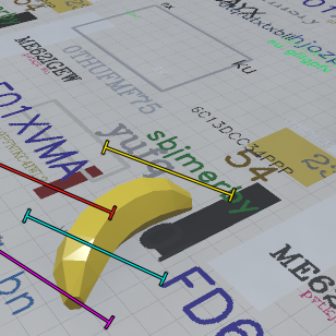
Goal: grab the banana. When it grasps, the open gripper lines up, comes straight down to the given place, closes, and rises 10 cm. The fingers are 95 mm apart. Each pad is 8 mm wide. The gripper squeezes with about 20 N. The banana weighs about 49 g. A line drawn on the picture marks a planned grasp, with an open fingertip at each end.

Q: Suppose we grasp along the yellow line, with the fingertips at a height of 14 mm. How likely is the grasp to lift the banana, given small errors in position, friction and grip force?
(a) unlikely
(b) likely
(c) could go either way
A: a
